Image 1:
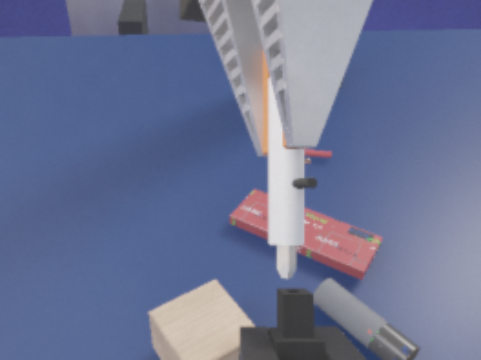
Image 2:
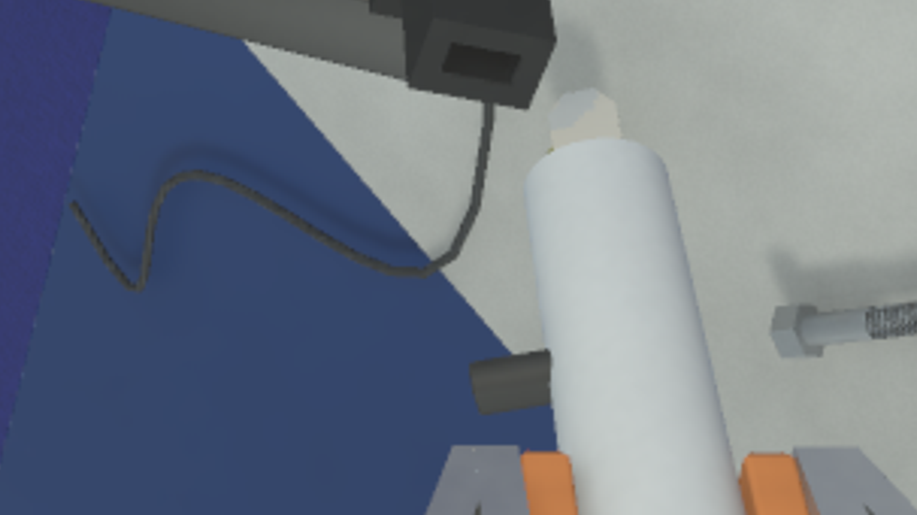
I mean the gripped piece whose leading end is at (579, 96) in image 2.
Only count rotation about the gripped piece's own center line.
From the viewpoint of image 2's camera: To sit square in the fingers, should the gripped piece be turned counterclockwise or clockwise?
clockwise

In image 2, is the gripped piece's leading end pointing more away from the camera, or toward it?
away
